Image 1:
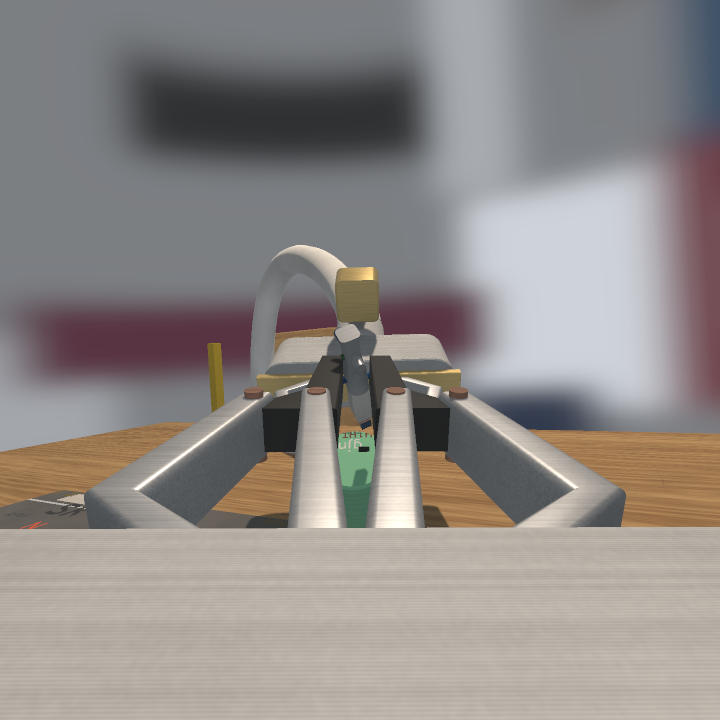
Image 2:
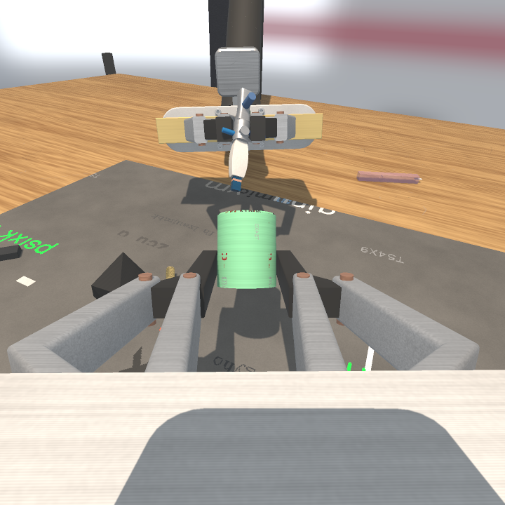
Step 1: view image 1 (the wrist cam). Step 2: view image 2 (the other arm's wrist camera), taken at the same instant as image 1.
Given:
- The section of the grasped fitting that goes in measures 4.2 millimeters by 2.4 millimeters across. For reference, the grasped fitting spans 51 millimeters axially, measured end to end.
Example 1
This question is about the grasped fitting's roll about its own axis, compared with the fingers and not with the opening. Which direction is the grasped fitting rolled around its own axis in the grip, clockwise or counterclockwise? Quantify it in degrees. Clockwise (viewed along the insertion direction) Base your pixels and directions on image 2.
Unclear from this view: probably between 19° counterclockwise and 48° counterclockwise. A closer look or another angle would help.
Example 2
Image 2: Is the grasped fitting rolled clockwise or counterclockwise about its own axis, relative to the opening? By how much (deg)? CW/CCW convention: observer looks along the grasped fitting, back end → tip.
Hard to tell from this view: probably between 3° counterclockwise and 32° counterclockwise. A closer look or another angle would help.
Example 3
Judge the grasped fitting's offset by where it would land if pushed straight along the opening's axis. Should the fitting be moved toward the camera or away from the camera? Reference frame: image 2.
away from the camera
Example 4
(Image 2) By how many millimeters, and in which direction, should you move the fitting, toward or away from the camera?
3.2 mm away from the camera
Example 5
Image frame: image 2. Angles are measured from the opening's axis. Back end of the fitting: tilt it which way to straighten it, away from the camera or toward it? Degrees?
Toward the camera, 9°
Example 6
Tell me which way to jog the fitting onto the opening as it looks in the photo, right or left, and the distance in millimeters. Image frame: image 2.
Right, 1.1 millimeters
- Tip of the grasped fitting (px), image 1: [365, 425]
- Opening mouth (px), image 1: [364, 449]
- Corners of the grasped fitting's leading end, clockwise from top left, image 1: [359, 425], [369, 421], [371, 425], [362, 430]
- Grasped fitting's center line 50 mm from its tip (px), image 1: [348, 335]
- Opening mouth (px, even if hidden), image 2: [237, 213]
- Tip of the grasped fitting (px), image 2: [235, 190]
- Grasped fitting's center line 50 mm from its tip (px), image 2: [244, 95]
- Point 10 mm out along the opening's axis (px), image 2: [237, 192]
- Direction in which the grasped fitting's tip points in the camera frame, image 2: [-0.08, 0.98, -0.18]
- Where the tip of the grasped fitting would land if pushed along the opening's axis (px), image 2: [235, 212]
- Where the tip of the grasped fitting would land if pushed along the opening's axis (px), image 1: [366, 442]
